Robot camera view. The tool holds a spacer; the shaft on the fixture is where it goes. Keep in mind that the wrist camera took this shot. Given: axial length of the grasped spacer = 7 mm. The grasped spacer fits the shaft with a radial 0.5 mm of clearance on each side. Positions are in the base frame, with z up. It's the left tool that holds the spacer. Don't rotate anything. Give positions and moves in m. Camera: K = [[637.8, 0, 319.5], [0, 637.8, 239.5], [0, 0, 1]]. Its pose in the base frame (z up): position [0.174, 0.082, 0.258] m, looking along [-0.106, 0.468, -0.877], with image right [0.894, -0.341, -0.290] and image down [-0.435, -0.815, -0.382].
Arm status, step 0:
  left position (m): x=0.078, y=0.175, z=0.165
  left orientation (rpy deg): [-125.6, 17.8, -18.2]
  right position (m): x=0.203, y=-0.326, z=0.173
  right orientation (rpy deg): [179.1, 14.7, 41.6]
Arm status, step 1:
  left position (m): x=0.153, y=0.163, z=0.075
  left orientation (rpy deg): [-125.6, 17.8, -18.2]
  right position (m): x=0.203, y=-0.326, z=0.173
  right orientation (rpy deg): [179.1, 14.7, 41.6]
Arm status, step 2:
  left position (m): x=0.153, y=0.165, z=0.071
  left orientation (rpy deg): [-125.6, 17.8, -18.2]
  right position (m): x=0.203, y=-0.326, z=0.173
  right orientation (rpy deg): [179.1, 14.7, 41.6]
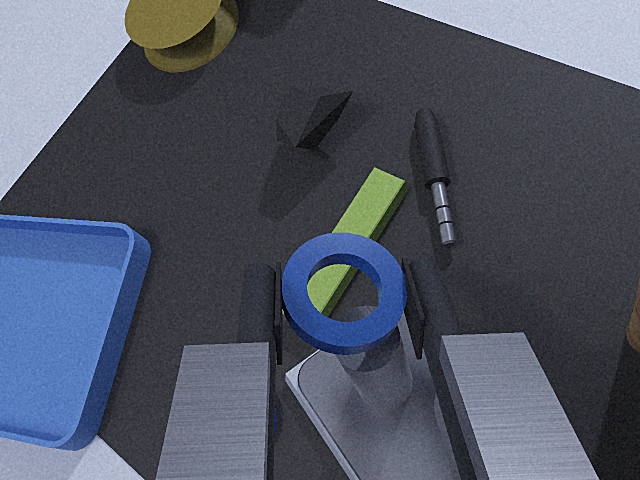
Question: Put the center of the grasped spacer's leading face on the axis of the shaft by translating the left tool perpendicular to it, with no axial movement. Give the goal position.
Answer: x=0.155, y=0.154, z=0.071

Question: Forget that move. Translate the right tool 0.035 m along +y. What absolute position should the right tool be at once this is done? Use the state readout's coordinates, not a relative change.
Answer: x=0.203, y=-0.291, z=0.173

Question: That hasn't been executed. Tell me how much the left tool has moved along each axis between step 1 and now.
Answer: x=0.000, y=0.002, z=-0.004

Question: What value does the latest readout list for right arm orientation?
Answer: [179.1, 14.7, 41.6]
